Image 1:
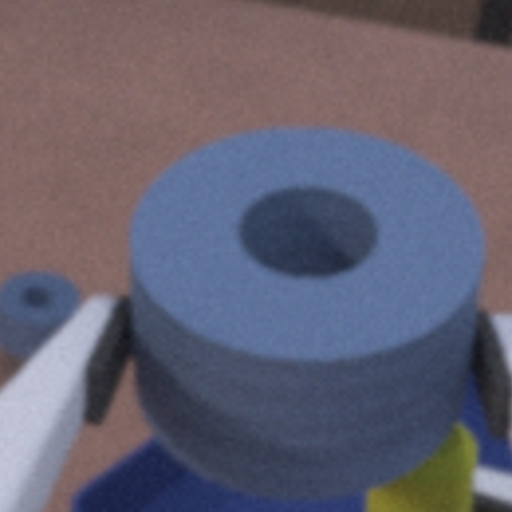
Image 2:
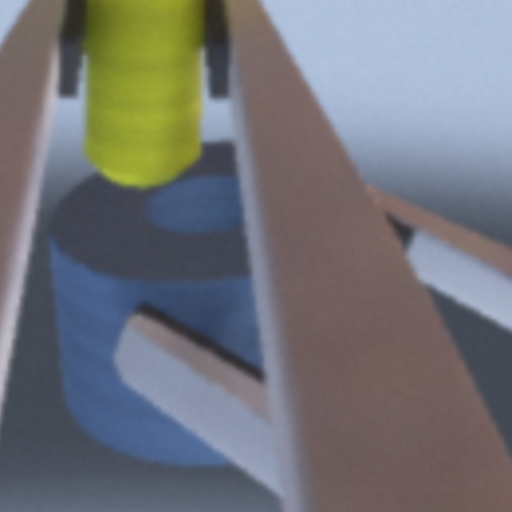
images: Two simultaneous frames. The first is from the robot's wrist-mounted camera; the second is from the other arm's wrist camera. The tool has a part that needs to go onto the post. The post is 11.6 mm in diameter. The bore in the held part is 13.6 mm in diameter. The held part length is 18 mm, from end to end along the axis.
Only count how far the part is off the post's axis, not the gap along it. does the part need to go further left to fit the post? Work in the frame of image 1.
no
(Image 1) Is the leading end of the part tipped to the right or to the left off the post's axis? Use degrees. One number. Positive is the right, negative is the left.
0
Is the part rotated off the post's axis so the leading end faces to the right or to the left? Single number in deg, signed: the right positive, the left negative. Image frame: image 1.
0
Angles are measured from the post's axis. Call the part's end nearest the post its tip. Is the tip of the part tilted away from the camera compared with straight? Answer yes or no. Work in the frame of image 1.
yes
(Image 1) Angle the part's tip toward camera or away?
toward
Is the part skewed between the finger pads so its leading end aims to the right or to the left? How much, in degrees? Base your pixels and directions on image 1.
0°
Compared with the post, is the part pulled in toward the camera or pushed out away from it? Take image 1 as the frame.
Pulled in
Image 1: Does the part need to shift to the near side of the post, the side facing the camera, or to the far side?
far
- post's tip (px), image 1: (425, 433)
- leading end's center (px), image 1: (301, 366)
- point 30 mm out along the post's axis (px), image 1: (449, 194)
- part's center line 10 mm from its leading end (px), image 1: (305, 293)
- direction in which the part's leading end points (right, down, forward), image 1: [-0.07, 0.87, 0.50]
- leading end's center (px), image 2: (206, 203)
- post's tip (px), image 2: (141, 168)
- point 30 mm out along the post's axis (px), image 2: (134, 452)
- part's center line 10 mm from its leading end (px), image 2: (214, 292)
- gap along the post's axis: 10 mm
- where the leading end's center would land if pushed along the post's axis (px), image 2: (209, 117)
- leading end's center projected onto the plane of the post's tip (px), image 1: (297, 440)
